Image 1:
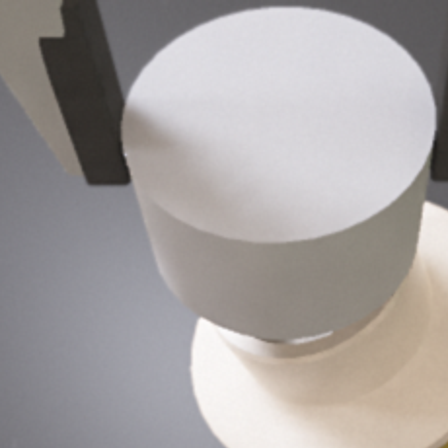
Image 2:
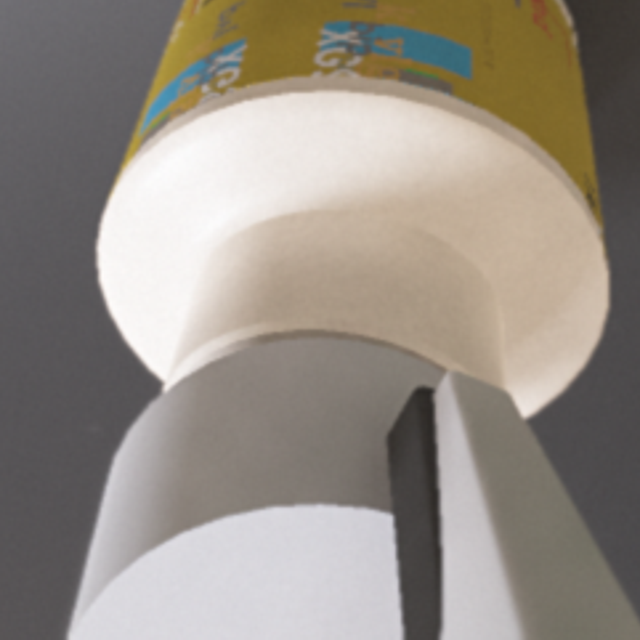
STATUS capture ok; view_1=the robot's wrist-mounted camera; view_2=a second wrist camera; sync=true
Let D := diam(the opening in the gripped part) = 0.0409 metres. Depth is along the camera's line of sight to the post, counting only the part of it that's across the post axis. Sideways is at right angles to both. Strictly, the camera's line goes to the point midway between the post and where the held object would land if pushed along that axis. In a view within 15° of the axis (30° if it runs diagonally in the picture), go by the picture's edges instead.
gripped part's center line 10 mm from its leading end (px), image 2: (316,595)
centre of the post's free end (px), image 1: (303,264)
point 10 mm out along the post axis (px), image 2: (321,527)
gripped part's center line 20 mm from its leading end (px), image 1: (278,135)
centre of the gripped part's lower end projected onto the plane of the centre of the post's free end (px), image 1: (304,260)
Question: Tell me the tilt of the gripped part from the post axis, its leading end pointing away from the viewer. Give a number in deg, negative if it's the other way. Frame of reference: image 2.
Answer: 16.7
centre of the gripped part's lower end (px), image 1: (285,227)
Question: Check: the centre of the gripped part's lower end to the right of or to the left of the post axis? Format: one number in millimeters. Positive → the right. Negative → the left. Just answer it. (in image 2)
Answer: -0.5
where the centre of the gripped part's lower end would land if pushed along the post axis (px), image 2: (326,442)
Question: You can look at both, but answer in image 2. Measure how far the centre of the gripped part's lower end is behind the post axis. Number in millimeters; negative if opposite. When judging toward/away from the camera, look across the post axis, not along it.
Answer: -0.4
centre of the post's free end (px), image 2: (330,444)
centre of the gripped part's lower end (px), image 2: (317,520)
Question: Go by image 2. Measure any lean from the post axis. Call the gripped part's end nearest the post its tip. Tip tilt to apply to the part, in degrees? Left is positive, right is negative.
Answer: -4.7°
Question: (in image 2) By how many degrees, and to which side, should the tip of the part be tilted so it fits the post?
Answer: 4.7° to the right
